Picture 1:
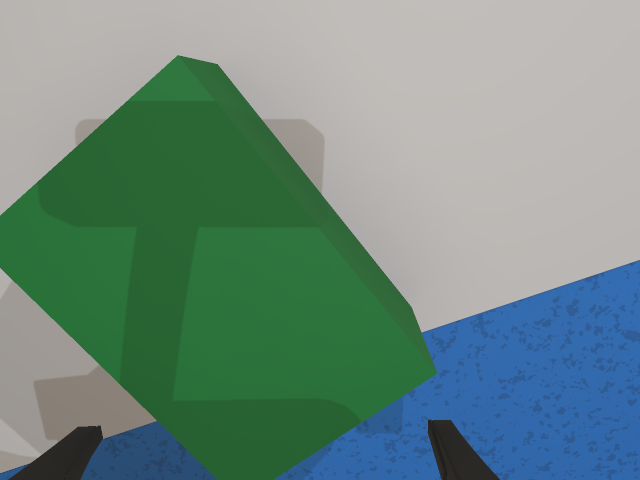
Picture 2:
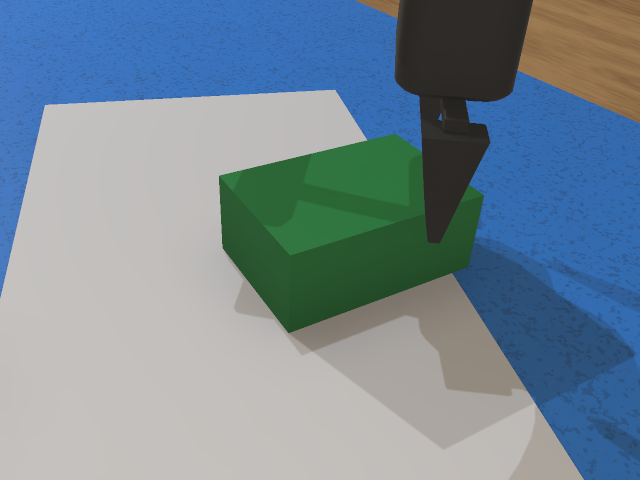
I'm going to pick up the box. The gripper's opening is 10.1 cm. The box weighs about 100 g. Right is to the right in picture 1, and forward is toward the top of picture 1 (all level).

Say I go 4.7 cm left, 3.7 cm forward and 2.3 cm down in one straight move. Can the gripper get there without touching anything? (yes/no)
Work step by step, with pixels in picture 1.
Path of the gripper's tip: (263, 428) to (128, 287)
Height above the table: 4.6 cm to 2.3 cm
After 1.3 cm, a finger hits the box at (399, 395).
Answer: no
